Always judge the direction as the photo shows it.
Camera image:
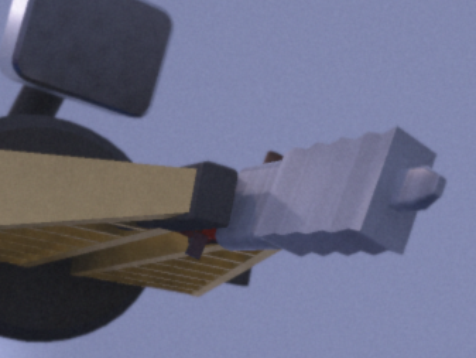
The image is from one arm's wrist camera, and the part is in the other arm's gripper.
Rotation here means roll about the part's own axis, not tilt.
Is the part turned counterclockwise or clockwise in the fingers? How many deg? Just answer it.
12 degrees clockwise
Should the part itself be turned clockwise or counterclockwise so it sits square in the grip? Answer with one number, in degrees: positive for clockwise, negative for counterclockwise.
-12
